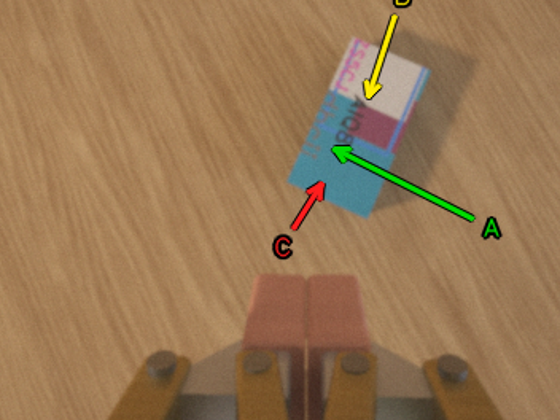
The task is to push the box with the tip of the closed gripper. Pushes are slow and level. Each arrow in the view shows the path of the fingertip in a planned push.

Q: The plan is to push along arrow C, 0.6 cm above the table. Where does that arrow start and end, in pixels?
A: From (294, 227) to (321, 184)

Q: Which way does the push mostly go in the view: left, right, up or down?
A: up

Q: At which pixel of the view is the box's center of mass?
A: (356, 129)

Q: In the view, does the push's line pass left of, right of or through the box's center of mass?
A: Through it

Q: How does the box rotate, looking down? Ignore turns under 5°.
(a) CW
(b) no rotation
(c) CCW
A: b
